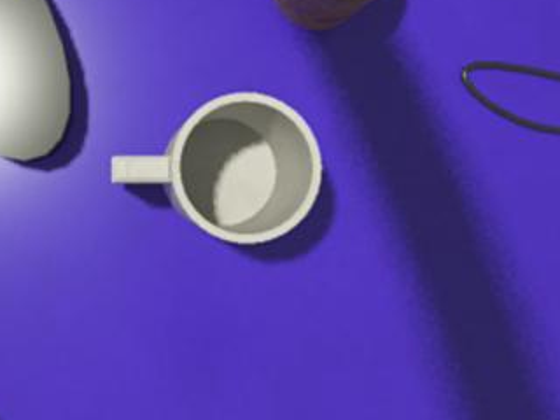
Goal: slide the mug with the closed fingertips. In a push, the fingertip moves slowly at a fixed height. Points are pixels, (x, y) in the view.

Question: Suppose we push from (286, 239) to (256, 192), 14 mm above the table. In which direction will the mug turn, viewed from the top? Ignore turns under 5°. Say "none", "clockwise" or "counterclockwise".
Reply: counterclockwise
